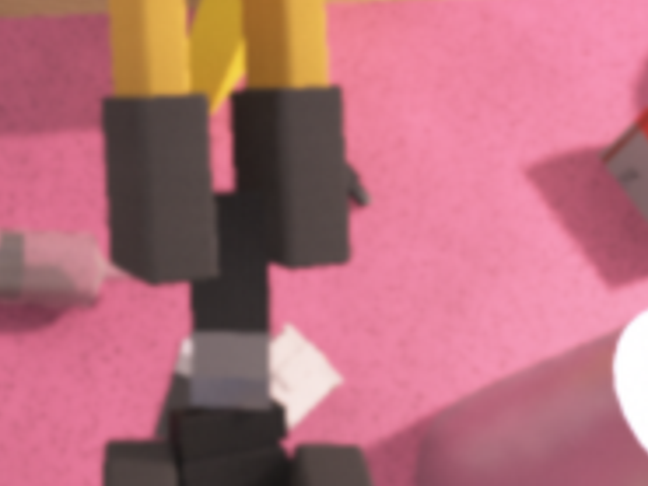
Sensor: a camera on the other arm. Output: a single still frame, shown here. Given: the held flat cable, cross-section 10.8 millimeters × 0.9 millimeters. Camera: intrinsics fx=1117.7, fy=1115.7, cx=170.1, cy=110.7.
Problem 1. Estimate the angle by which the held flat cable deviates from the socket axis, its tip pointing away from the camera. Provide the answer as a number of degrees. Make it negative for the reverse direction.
-1

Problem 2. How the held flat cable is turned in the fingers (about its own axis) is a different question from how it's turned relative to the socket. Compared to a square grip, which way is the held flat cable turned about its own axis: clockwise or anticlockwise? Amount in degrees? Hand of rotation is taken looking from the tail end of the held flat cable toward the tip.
Clockwise, 29 deg

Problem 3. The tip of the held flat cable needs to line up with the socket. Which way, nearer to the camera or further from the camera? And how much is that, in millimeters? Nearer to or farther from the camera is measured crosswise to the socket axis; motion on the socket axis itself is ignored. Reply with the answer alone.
Further, 1.4 mm

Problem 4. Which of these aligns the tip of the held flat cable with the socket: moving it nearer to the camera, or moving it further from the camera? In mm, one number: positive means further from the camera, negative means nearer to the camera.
1.4

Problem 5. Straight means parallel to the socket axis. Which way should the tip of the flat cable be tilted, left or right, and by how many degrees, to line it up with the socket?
Right, 3 degrees

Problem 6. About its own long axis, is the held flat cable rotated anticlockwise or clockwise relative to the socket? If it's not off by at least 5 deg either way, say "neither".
Clockwise
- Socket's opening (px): (227, 406)
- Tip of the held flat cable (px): (230, 406)
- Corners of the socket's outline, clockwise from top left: (183, 410), (264, 398), (269, 402), (188, 414)
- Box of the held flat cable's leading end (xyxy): [190, 403, 271, 409]
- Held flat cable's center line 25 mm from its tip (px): (229, 220)
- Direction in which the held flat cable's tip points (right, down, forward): [0.01, 1.00, 0.02]
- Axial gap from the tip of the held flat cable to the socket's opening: 0.4 mm
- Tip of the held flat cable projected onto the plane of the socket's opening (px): (231, 409)
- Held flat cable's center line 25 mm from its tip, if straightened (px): (221, 220)
